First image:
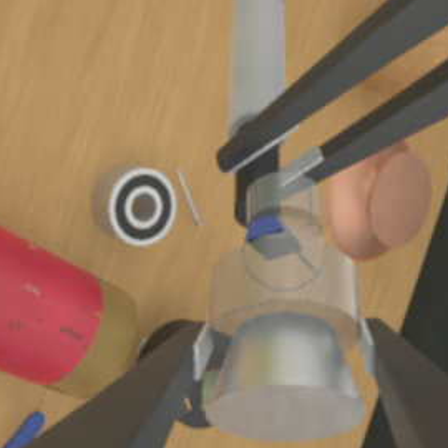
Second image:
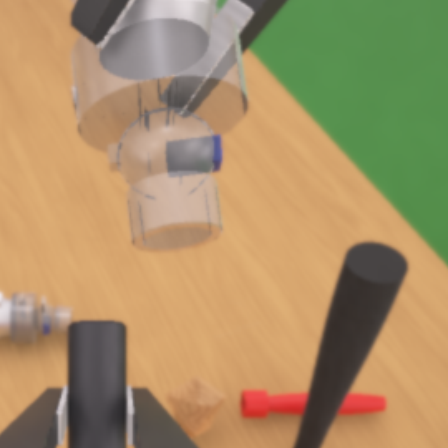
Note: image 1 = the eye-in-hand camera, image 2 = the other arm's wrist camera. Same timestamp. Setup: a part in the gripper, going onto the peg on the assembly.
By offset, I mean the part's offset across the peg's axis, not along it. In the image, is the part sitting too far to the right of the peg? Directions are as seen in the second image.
Yes

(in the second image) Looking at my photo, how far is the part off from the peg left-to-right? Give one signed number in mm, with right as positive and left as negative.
+15.3 mm

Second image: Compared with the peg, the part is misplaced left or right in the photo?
Right

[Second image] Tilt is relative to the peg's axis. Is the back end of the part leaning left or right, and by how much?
Left, 7°

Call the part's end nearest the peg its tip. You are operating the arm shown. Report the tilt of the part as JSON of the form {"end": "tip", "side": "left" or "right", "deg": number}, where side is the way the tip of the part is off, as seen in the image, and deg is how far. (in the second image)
{"end": "tip", "side": "right", "deg": 7}

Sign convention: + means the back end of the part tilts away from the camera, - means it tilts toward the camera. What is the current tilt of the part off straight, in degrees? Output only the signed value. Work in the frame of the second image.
+5

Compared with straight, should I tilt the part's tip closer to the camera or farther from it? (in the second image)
Farther from the camera.

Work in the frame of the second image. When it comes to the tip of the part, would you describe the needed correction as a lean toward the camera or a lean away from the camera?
Away

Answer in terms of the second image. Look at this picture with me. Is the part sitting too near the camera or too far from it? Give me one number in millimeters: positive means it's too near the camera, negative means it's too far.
+16.3 mm
